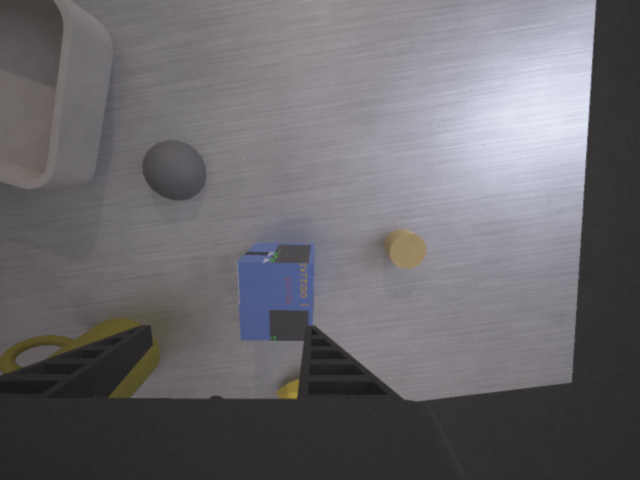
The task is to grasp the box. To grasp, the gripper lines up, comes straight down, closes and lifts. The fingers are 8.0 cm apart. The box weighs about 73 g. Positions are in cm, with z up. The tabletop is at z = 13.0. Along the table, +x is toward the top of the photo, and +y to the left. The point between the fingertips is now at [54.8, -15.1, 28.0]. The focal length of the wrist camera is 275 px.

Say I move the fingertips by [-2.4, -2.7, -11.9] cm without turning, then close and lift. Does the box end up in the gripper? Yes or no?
No

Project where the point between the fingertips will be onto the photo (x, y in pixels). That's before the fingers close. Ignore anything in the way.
[299, 288]

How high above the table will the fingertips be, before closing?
3.1 cm

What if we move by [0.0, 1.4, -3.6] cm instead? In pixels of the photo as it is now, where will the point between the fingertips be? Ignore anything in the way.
[224, 304]

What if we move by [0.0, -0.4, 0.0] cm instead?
[235, 335]

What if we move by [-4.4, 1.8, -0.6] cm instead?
[205, 398]

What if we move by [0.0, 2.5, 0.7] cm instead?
[174, 342]
